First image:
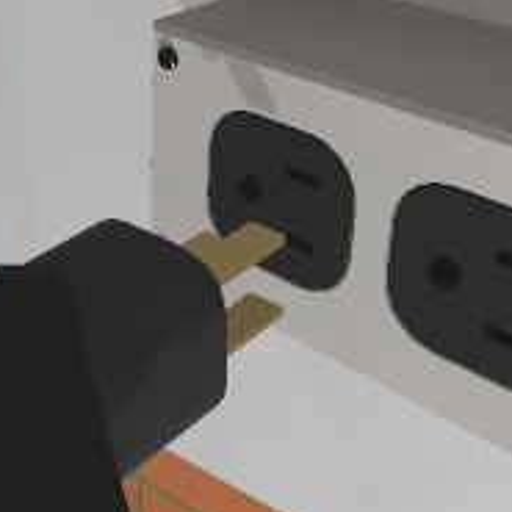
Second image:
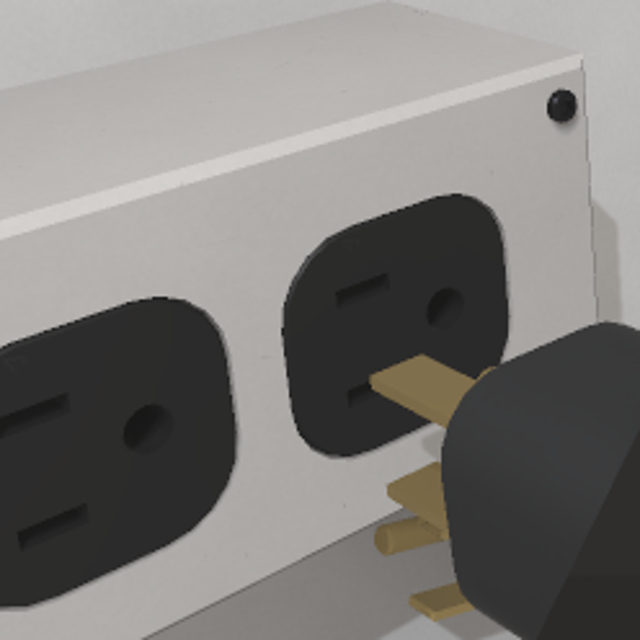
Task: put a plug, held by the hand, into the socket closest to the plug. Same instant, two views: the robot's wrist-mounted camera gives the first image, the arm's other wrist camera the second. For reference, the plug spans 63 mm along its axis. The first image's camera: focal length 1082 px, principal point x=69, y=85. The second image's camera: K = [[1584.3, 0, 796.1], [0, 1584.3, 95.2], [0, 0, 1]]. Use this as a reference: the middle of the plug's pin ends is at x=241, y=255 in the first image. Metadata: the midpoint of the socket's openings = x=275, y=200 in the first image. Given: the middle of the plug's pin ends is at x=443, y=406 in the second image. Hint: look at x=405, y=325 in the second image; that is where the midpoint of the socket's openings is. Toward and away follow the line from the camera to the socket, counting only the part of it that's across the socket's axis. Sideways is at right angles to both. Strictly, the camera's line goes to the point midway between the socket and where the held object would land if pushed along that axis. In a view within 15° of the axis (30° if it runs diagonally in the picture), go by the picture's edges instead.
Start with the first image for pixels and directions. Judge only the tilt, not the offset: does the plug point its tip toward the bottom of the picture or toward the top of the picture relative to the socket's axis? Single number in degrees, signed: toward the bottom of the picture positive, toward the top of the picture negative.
-4
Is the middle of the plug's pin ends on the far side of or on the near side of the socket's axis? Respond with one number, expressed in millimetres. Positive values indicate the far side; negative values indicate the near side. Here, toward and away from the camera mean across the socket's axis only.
-7
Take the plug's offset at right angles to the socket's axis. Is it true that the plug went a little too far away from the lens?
No
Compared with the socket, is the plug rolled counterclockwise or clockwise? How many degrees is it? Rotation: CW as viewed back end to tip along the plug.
1° counterclockwise
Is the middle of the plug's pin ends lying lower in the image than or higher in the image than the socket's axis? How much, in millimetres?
5 mm lower
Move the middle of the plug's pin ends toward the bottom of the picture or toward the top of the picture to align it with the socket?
Up
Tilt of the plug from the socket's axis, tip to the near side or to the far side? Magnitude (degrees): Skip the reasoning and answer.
0°
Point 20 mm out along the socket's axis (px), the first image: x=197, y=240
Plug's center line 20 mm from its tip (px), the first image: x=156, y=312
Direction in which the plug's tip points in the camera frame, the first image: [0.71, -0.31, 0.63]
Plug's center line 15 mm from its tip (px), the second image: x=526, y=449
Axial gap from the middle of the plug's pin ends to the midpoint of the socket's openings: 19 mm
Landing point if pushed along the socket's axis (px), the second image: x=343, y=353
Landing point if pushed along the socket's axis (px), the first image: x=316, y=215
